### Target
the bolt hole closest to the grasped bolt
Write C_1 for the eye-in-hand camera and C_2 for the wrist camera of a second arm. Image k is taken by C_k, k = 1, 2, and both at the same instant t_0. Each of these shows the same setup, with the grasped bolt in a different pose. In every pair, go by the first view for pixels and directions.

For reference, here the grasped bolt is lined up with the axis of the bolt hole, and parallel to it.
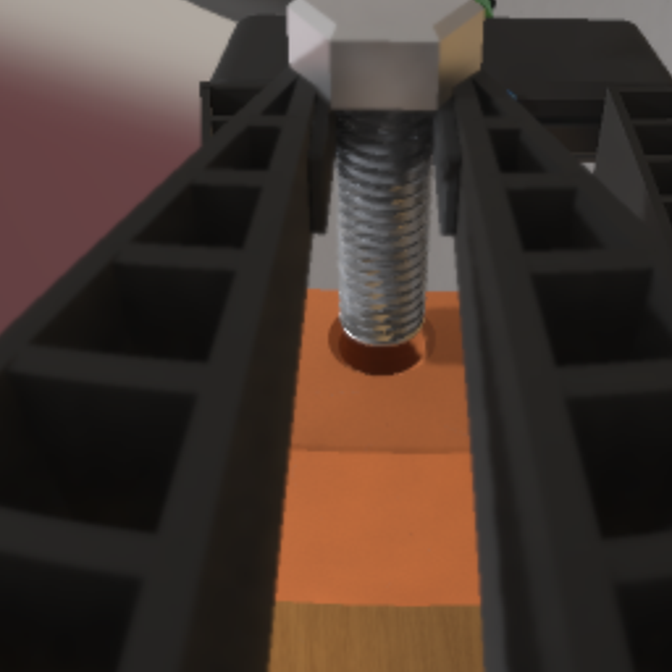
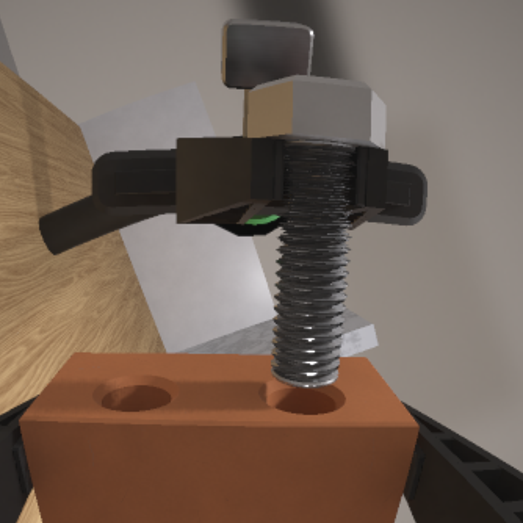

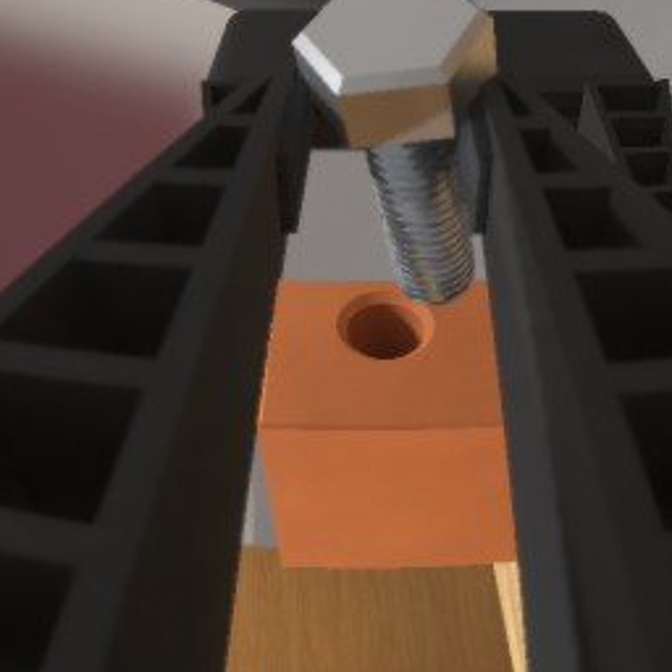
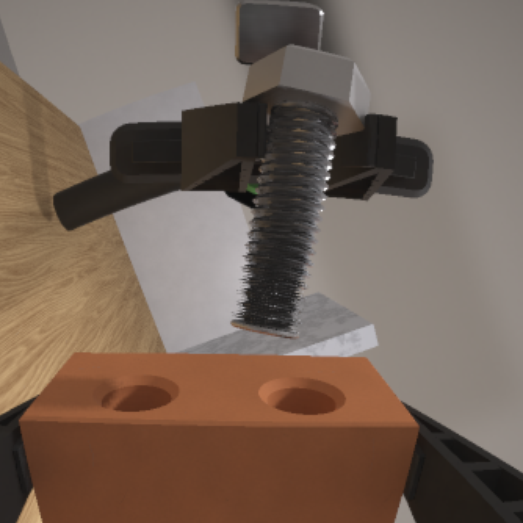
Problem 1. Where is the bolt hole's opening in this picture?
(385, 324)
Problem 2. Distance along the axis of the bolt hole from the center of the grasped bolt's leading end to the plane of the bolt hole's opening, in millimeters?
14.8 mm

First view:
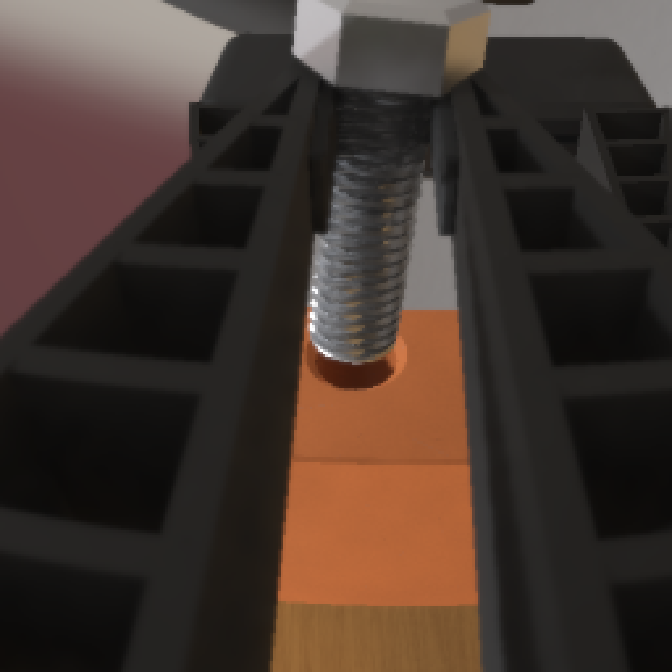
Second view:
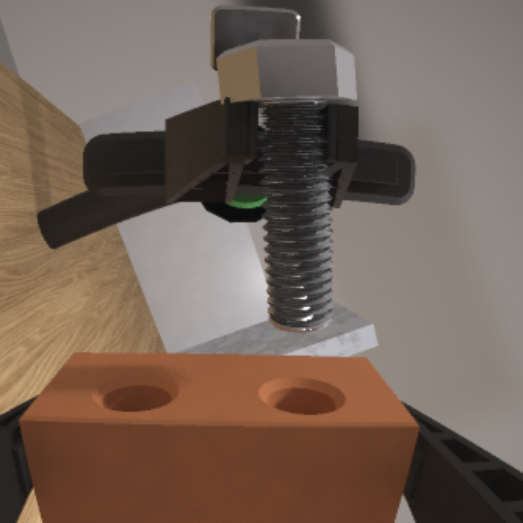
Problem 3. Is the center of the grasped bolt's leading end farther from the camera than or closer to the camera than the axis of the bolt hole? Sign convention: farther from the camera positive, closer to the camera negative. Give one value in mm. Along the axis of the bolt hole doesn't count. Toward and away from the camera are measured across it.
-10.3
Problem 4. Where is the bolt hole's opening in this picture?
(356, 353)
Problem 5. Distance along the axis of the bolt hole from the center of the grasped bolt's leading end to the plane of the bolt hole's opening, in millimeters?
15.1 mm

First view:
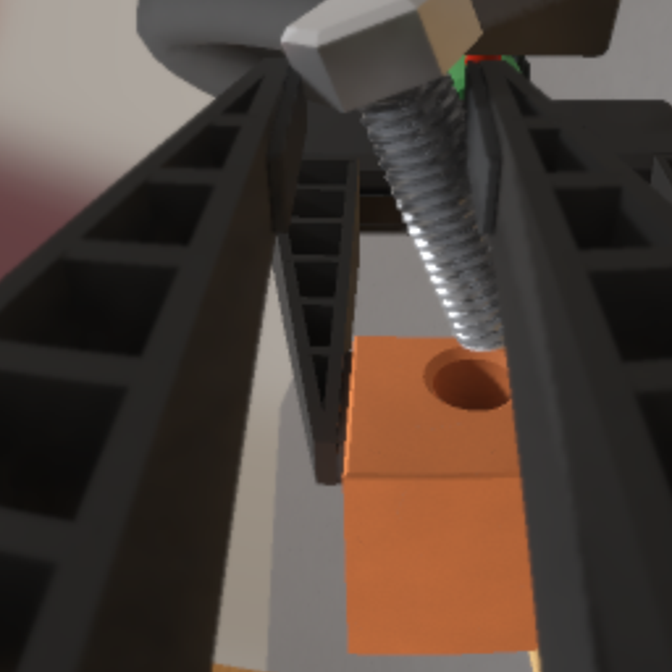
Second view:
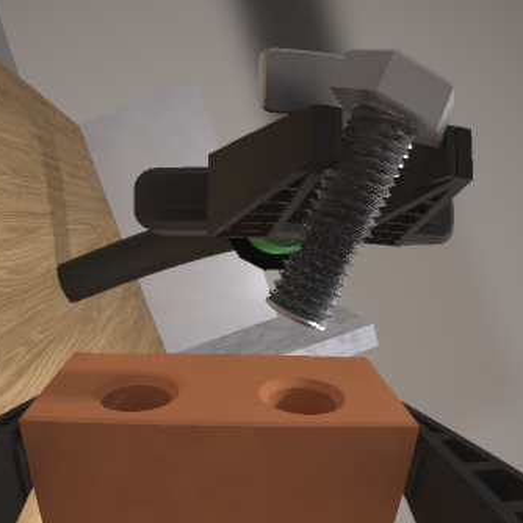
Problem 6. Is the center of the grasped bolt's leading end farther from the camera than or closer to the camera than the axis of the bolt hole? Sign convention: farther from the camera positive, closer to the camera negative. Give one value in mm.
-5.6
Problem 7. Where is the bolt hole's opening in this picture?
(475, 376)
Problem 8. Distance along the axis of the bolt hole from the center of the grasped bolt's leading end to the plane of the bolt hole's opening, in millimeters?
17.3 mm

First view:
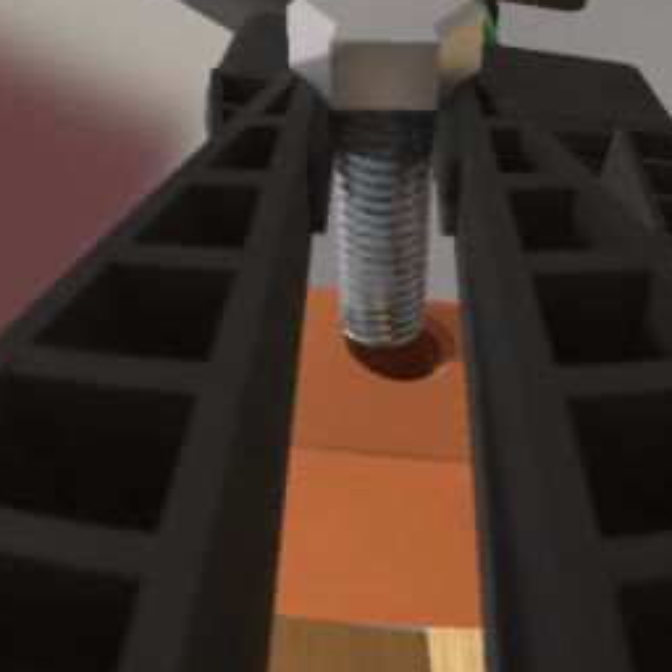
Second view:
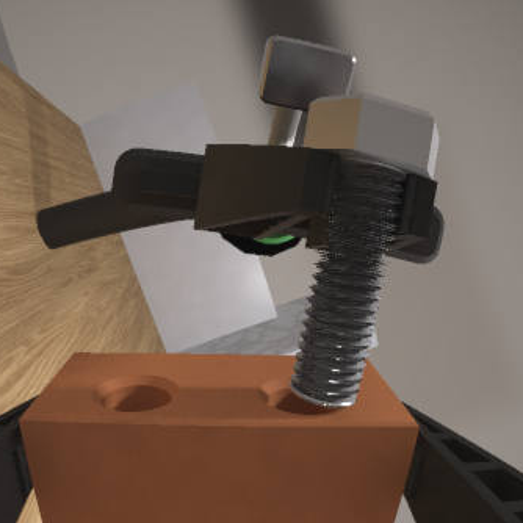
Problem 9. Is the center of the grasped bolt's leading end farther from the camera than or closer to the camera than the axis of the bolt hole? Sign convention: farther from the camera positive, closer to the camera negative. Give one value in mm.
3.3
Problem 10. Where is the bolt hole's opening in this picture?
(401, 342)
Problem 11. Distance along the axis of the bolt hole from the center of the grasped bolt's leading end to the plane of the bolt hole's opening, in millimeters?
1.8 mm
